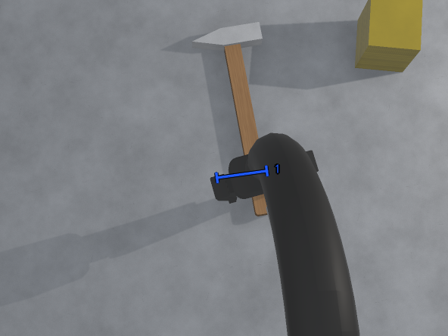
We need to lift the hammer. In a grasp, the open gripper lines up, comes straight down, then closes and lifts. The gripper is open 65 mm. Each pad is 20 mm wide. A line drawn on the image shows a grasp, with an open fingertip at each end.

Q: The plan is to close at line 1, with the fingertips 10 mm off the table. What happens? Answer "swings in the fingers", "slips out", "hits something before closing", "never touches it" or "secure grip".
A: swings in the fingers
